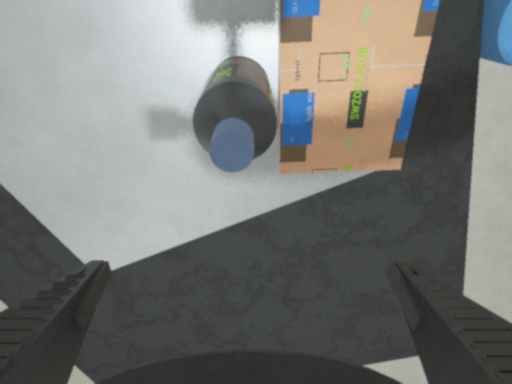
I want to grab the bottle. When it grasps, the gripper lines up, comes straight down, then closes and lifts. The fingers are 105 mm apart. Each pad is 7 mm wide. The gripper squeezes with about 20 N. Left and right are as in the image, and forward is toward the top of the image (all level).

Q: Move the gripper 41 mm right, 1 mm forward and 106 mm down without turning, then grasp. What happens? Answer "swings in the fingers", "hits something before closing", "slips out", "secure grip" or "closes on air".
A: hits something before closing

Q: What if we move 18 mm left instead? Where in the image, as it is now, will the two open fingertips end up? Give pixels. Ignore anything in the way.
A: [62, 267] and [340, 267]

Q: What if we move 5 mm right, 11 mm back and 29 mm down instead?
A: [151, 238] and [370, 238]

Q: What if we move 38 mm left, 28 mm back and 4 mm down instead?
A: [43, 307] and [284, 307]

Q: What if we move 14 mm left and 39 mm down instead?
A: [114, 207] and [330, 208]

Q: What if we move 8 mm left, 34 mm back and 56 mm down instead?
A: [147, 238] and [325, 238]

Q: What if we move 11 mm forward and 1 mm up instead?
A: [102, 245] and [394, 246]

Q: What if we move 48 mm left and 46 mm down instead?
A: [51, 200] and [260, 201]
